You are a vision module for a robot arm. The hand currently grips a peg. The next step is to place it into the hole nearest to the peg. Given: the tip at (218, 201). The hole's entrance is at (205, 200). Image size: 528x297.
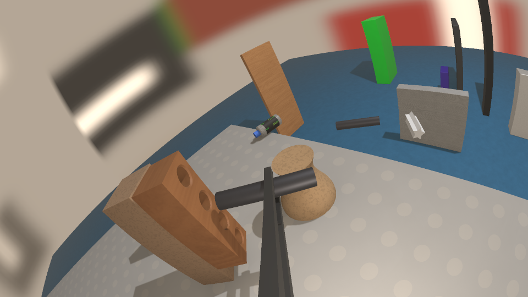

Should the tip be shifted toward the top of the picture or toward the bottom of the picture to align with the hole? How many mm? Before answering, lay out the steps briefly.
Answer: Tip at (218, 201), hole at (205, 200)
Gap along the axis ≈ 11.2 mm
Pushed straight in, it lands at (207, 205)
Its miss has a component of 5.0 px toward the bottom of the picture
Scale that way ≈ 1.22 px/mm
Offset = 5.0 / 1.22 = 4.1 mm
Answer: Up, 4.1 mm
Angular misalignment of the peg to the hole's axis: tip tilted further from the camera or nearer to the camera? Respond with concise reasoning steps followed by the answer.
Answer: If it were straight, the peg would be seen about 64° from end-on
It's seen about 69° from end-on
Its rear end leans 69 - 64 = 5° further from the camera, so its tip points nearer to the camera
Answer: Nearer
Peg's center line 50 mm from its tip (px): (280, 186)
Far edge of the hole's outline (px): (210, 199)
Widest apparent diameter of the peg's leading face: 19 px
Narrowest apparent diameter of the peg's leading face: 7 px
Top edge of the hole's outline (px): (202, 191)
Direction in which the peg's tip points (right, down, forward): [-0.96, 0.27, 0.11]
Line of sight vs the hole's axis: 60 degrees
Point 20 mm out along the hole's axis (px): (226, 192)
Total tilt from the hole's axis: 8 degrees
